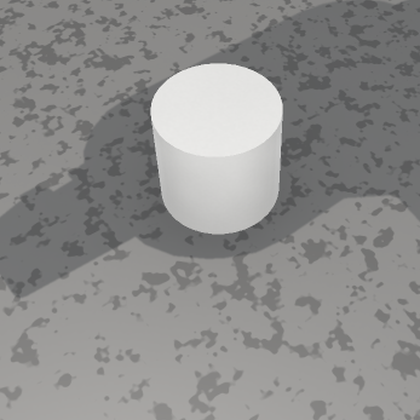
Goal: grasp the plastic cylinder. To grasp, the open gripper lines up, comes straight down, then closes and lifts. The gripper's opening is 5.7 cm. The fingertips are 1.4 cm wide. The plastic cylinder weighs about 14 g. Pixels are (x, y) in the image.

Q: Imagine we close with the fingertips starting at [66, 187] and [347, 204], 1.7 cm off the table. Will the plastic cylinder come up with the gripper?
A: No.
